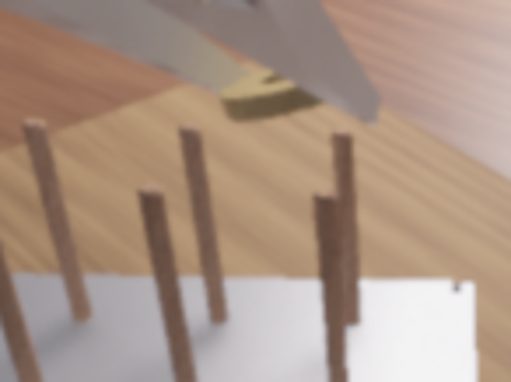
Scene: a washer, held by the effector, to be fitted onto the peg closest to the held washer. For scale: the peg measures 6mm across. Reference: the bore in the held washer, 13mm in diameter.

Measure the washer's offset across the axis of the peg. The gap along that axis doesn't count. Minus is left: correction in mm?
5 mm

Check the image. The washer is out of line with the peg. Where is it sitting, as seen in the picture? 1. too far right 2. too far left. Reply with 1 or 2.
2

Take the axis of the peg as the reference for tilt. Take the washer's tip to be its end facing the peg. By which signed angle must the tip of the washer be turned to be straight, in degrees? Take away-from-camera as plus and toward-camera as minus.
+8°

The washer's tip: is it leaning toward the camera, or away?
toward

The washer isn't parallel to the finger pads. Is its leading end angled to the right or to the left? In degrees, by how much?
Can't tell exactly from this view: somewhere between 20° left and 34° right. I'd look again from closer, or from another side.

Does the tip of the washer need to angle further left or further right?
Further left

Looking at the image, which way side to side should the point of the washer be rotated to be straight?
Left
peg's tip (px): (324,192)
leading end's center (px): (295,99)
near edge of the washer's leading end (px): (293,114)
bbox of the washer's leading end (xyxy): [227, 77, 362, 122]
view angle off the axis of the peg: 67°
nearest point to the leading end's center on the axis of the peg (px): (317,99)
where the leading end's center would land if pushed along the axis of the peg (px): (303,192)
